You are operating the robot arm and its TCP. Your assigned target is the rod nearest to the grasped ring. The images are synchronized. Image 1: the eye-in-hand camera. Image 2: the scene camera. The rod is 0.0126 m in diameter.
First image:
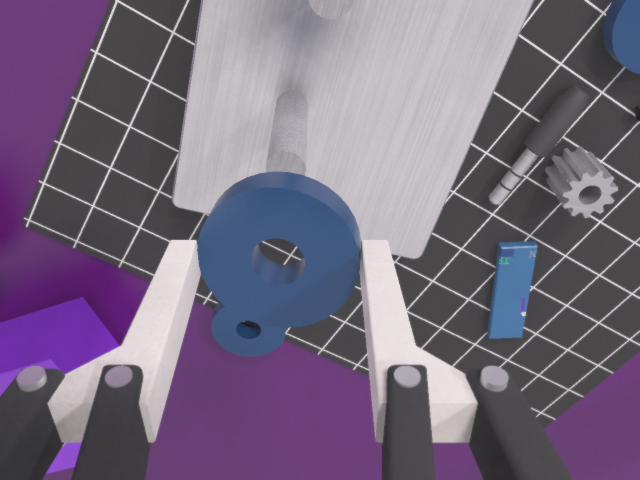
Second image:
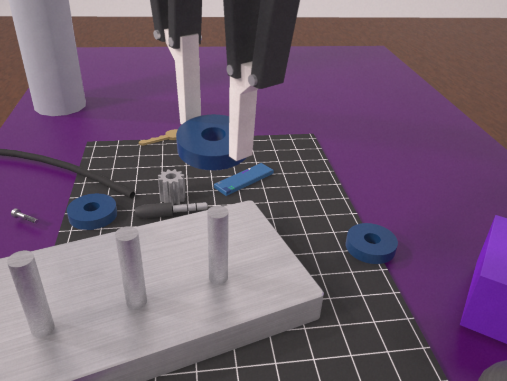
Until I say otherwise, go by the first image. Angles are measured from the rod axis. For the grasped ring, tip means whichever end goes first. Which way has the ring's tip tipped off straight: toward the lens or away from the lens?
Away from the lens, by 4°.
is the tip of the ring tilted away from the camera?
yes
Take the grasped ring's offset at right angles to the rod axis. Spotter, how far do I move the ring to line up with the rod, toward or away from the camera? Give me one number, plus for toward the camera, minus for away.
-1.4 mm
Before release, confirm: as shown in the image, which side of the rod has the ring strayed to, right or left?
Right
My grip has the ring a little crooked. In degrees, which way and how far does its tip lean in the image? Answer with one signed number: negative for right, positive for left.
-6°
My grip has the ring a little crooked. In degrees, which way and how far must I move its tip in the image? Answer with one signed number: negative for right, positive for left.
6°
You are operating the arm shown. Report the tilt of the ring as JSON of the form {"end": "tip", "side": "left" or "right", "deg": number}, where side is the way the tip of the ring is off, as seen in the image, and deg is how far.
{"end": "tip", "side": "right", "deg": 6}
